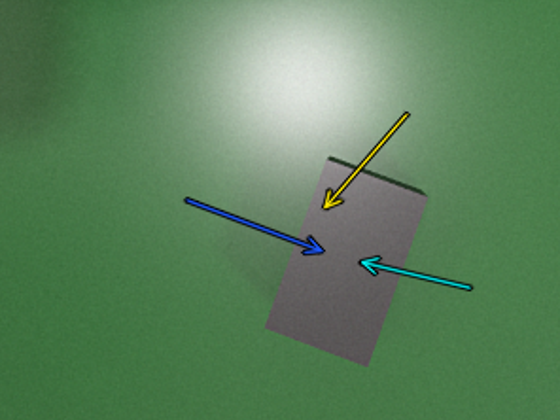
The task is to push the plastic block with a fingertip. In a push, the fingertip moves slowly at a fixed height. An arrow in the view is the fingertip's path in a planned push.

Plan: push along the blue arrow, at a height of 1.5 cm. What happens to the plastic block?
It slides along with almost no turn.
